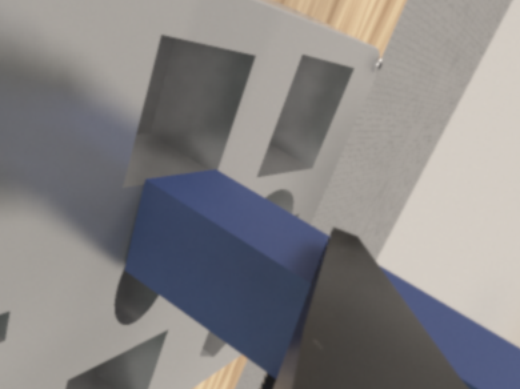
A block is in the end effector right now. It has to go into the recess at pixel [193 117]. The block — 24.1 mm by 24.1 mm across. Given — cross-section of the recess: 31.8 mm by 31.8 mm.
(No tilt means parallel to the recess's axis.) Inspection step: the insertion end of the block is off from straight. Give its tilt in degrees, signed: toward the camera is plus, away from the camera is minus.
-1.7°
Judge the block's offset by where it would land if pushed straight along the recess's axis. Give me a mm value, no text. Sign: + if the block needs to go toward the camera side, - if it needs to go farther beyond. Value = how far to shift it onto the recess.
13.0
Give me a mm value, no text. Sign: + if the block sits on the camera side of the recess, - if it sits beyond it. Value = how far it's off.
-13.0
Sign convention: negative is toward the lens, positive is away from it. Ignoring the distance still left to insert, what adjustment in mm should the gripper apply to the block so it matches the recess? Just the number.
-13.0
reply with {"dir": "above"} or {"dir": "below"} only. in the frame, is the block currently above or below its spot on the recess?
{"dir": "below"}
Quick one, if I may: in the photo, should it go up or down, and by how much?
Up, 22.7 mm
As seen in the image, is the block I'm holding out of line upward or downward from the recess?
downward
